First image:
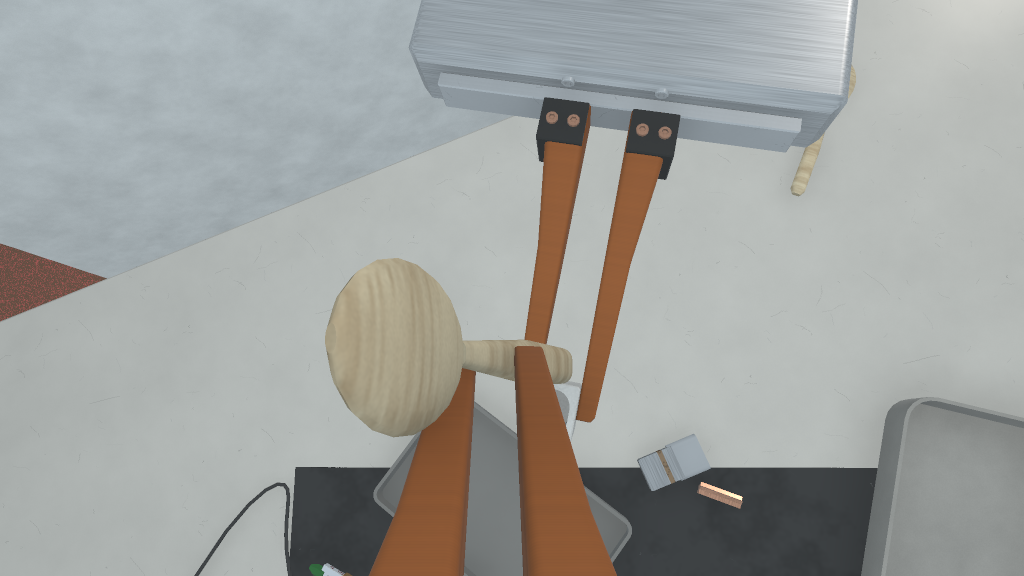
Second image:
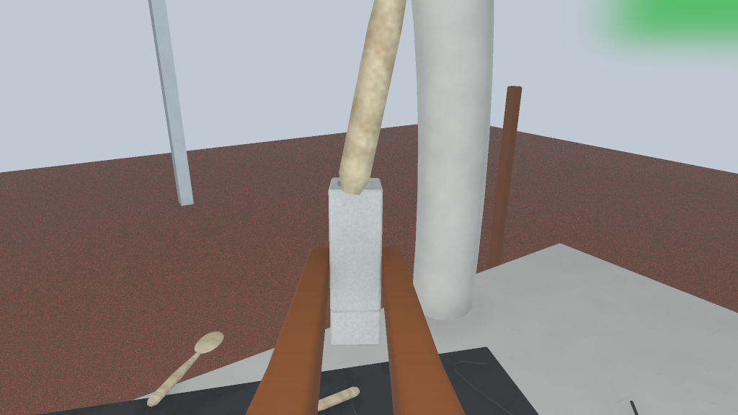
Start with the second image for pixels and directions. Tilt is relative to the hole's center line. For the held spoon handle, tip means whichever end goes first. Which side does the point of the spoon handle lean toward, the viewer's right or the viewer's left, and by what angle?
The viewer's left, 12°

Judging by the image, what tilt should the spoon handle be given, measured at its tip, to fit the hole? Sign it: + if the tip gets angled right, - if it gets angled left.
12°

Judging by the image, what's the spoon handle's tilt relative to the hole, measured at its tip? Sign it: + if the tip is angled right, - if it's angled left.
-12°

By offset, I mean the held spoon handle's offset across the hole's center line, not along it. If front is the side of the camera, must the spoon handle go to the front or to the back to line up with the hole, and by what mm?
To the back, 14.6 mm.

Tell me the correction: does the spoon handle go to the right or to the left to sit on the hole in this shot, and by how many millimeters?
To the right, 1.4 millimeters

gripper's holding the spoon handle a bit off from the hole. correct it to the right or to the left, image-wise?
to the right

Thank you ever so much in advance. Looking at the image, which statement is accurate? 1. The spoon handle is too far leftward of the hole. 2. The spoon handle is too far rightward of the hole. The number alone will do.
1
